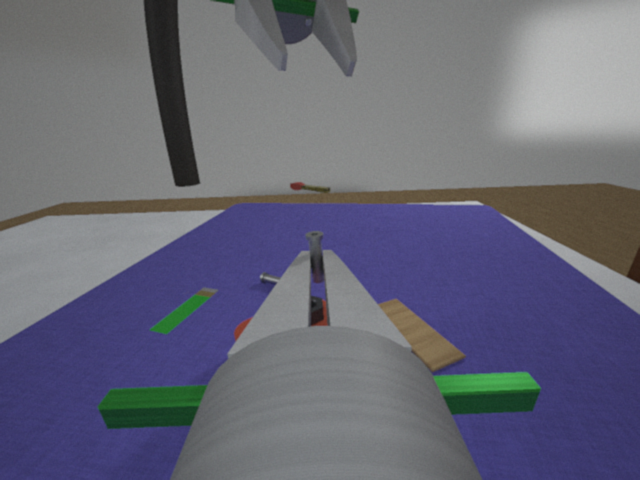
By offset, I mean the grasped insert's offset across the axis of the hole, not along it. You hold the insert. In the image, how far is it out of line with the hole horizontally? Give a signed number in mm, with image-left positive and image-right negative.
-5.7 mm
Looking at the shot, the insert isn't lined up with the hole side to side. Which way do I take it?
Left
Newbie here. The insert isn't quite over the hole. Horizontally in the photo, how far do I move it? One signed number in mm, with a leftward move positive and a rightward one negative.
+5.7 mm
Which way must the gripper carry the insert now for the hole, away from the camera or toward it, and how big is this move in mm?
Toward the camera, 4.3 mm.
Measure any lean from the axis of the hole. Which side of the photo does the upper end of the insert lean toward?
The left.
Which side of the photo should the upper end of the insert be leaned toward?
The right.
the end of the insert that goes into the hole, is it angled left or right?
right
